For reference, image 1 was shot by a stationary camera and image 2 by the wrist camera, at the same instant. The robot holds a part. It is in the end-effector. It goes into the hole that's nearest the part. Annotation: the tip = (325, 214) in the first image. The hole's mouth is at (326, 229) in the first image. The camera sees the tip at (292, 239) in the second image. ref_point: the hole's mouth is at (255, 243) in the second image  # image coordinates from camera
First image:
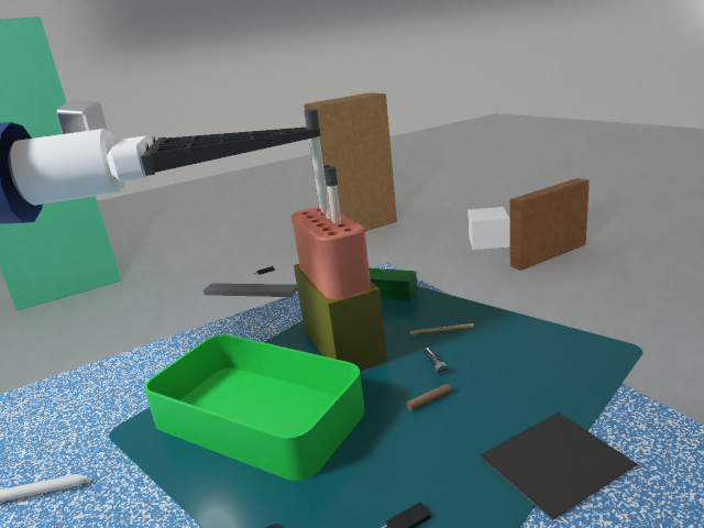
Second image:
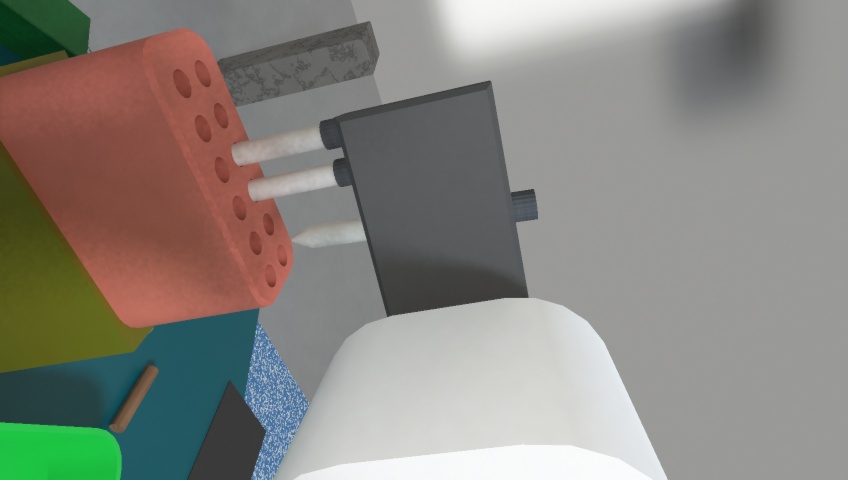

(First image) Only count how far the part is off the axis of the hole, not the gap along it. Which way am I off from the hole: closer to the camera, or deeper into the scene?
Closer to the camera.

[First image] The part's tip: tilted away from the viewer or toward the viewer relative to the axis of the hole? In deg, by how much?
2 degrees away

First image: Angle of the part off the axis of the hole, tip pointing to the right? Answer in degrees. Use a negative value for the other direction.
0
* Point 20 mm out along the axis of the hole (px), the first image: (323, 206)
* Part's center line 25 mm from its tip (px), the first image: (321, 185)
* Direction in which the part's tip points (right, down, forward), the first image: [0.11, 0.90, 0.42]
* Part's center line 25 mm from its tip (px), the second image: (359, 229)
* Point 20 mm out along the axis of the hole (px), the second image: (307, 233)
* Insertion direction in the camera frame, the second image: [-0.97, 0.17, 0.16]
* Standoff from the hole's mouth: 13.9 mm
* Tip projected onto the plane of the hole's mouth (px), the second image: (256, 246)
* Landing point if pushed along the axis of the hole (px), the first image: (327, 229)
